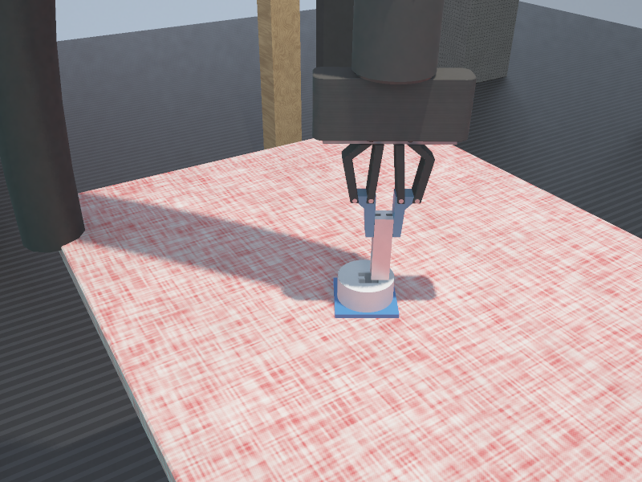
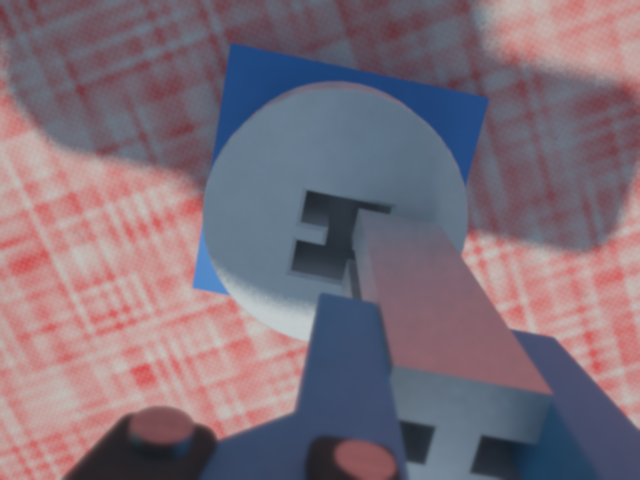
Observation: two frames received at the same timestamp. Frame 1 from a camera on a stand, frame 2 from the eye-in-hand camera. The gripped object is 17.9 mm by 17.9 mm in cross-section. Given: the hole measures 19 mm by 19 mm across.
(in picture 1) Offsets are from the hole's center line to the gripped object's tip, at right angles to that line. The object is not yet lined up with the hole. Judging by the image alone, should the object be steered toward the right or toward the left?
Toward the left
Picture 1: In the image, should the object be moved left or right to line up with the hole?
Left
